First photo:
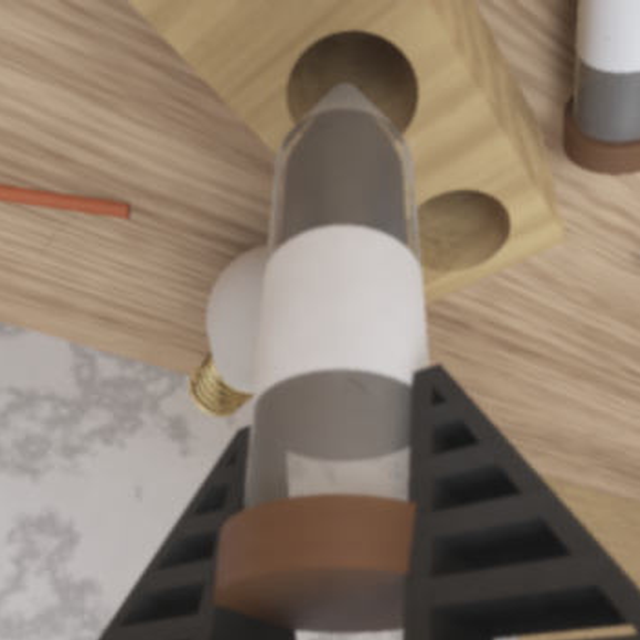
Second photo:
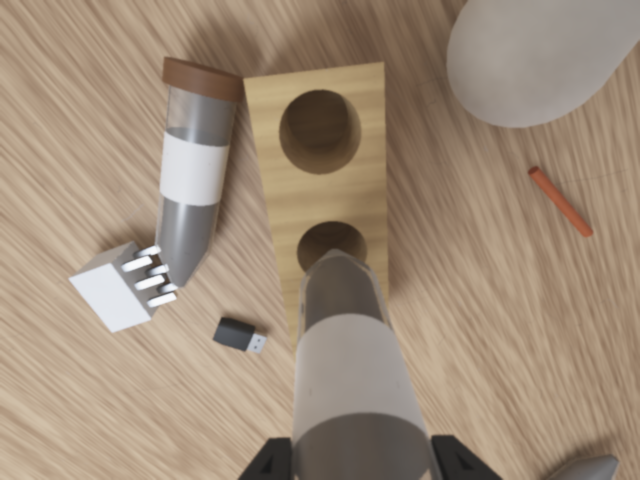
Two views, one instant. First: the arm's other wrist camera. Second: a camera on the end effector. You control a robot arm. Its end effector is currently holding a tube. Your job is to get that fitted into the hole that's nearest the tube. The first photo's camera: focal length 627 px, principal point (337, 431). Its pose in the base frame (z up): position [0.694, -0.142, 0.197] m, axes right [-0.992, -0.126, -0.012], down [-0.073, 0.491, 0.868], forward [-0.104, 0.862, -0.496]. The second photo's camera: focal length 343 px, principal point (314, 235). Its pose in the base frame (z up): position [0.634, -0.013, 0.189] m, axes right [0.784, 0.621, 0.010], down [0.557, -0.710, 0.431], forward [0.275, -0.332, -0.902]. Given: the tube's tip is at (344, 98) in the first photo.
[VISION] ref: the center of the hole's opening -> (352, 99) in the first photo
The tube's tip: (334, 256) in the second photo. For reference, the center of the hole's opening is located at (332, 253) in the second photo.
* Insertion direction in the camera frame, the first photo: [0.01, -0.87, 0.50]
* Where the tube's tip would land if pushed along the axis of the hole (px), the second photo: (334, 255)
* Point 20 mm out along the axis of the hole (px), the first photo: (352, 159)
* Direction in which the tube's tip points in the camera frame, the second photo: [-0.01, -0.43, 0.90]
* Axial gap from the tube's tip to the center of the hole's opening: 0 mm
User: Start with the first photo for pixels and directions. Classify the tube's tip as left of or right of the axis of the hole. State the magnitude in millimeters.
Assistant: Left, 2 mm
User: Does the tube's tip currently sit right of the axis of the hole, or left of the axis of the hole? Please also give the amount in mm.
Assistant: Left, 2 mm
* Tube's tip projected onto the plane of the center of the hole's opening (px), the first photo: (344, 98)
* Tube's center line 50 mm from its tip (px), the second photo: (346, 344)
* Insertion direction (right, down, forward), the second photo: [-0.01, -0.43, 0.90]
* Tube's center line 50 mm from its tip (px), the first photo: (343, 269)
